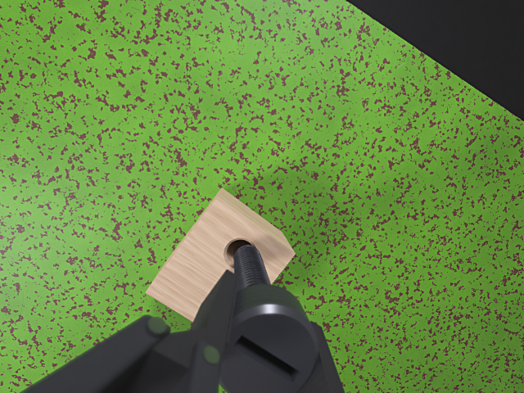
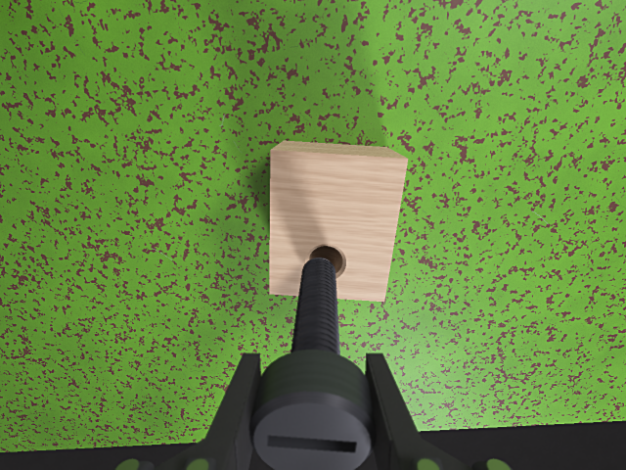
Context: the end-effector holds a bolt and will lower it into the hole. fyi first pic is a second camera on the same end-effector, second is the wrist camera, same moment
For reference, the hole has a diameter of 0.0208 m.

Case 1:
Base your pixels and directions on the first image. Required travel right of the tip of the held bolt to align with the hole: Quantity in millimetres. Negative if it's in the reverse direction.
-4.6
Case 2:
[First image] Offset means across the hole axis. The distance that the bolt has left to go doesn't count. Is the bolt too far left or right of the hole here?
right
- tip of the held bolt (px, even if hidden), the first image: (247, 257)
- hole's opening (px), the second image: (325, 263)
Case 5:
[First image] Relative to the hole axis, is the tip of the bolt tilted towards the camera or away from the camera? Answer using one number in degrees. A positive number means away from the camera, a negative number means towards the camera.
1
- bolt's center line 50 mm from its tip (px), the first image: (253, 290)
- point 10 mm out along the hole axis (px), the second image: (325, 270)
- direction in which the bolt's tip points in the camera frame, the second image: [0.04, -0.40, 0.92]
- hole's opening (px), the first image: (240, 253)
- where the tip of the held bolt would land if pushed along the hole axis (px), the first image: (246, 254)
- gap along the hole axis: 6.9 mm
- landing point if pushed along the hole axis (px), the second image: (318, 266)
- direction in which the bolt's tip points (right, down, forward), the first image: [-0.13, -0.12, 0.98]
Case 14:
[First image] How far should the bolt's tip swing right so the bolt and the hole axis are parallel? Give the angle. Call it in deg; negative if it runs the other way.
2
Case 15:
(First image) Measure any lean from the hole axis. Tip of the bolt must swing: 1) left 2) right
2
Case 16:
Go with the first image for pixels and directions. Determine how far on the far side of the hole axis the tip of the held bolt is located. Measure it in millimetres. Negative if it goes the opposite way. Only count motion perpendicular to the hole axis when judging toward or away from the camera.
0.8
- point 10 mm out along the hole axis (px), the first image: (240, 259)
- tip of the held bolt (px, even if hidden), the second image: (318, 271)
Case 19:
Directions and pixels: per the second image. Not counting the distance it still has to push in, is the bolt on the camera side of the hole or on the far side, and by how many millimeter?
On the far side, 2.2 mm.
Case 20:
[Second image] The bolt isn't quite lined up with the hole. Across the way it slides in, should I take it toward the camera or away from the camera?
toward
